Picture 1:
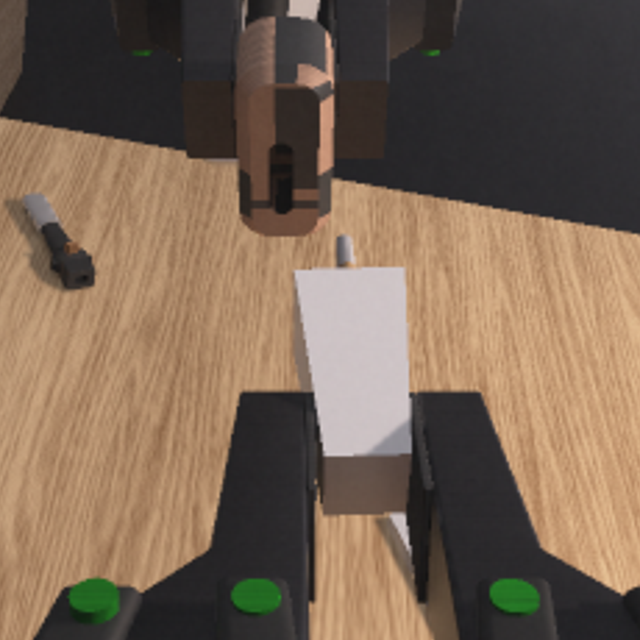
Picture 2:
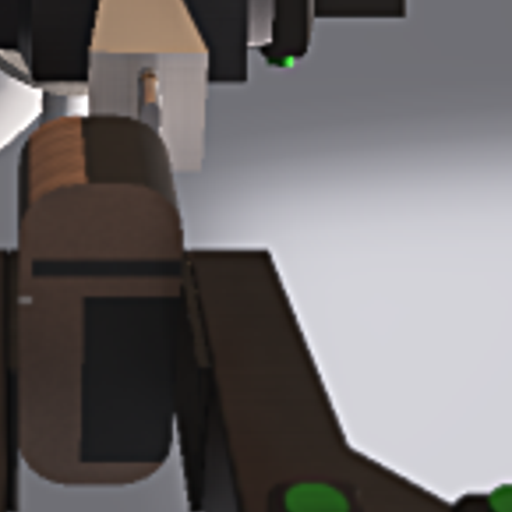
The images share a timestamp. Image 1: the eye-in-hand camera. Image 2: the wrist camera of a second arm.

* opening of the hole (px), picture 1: (281,179)
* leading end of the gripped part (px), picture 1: (342,266)
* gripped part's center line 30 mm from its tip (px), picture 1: (360,429)
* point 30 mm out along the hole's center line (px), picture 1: (279,310)
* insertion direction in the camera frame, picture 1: [0.01, -0.64, 0.77]
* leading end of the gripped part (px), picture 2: (149,147)
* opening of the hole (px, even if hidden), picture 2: (85,226)
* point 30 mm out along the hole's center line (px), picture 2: (74,100)
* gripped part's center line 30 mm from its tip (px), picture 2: (140,45)
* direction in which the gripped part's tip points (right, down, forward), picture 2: [-0.04, 0.41, -0.91]
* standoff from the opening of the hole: 24.9 mm
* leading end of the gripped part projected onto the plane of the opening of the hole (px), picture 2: (169,258)
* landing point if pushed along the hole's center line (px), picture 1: (337,160)
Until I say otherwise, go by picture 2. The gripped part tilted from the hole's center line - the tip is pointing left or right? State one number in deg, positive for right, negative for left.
-2
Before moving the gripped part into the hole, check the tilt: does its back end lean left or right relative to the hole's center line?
right
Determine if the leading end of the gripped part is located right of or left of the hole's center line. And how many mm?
right, 8.4 mm
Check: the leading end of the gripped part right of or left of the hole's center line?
right
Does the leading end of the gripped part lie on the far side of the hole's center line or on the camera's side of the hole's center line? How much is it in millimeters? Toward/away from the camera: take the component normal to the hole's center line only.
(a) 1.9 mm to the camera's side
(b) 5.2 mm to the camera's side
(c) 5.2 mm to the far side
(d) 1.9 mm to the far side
c
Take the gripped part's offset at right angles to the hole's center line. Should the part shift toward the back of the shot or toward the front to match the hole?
Toward the front
